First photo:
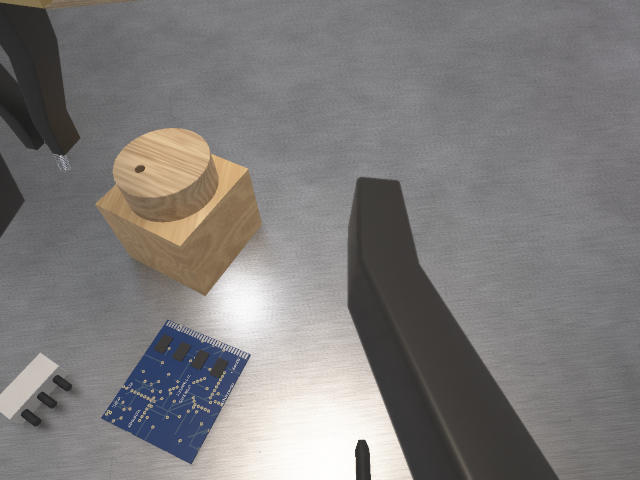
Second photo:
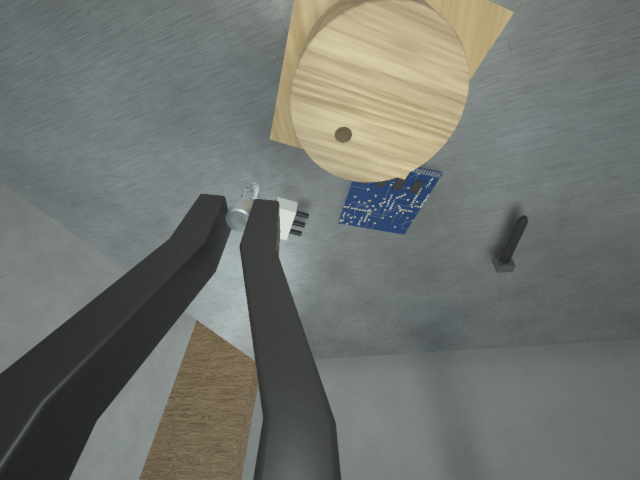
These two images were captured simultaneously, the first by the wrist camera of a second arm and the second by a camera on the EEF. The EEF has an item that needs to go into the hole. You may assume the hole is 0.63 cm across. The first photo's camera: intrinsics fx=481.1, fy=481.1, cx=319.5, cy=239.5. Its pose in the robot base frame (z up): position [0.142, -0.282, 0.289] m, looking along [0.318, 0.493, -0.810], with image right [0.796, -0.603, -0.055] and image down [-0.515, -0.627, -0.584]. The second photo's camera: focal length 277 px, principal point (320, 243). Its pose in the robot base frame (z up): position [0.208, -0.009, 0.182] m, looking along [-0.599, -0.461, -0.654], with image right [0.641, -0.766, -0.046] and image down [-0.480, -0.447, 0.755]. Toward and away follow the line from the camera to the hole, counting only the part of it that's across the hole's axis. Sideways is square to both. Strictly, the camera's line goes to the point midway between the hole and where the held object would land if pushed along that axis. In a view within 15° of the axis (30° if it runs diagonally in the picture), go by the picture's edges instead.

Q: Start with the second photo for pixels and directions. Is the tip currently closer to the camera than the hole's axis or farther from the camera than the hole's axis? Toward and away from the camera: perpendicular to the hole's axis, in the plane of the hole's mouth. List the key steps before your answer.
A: The second photo: tip at (253, 189), hole at (343, 135)
The first photo: tip at (65, 168), hole at (139, 168)
Let g be the gap along the axis, d the offset away from the second photo's camera, and s the offset to the right in the second photo
s ≈ -30.0 mm
In the second photo it looks 18.3 mm out along the axis: 0.47 g + 0.85 d + 0.26 s = 18.3
In the first photo it looks 15.9 mm out along the axis: 0.76 g - 0.37 d - 0.54 s = 15.9
Solving: g = 11.5 mm, d = 24.4 mm
So: Farther
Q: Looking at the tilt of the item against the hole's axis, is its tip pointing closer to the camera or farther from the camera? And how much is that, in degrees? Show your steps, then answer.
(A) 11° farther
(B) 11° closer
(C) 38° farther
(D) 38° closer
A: Tip at (253, 189)
20 mm back along its center line: (240, 216)
If it were straight, that would be at (241, 225)
The difference has a component of 7.7 px closer to the camera
At about 2.01 px/mm, that's 7.7 / 2.01 = 3.8 mm
Its back end leans asin(3.8 / 20) = 11° that way, so its tip points farther from the camera
So: A
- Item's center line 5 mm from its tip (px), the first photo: (62, 161)
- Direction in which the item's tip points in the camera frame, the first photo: [-0.01, 0.72, 0.69]
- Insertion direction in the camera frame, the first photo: [0.05, 0.58, 0.81]
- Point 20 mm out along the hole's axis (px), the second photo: (343, 166)
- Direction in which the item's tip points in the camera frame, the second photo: [0.03, -0.62, 0.79]
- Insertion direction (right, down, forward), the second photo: [0.05, -0.75, 0.65]
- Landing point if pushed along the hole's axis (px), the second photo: (259, 172)
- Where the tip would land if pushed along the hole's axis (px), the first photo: (74, 182)
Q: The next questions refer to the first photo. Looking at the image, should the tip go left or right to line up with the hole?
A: Right
